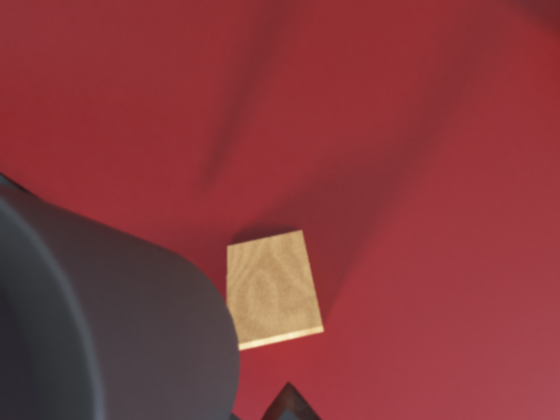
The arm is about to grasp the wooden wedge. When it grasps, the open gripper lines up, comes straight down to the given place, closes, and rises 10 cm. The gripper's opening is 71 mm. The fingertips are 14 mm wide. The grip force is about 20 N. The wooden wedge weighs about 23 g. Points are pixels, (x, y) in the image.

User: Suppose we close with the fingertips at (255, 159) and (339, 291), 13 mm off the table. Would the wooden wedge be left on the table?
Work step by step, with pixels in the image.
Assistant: Way in: clear.
The fingers overlap it by 10 mm from their tips.
They only catch its edge, so the first finger pushes it aside.
Answer: Yes
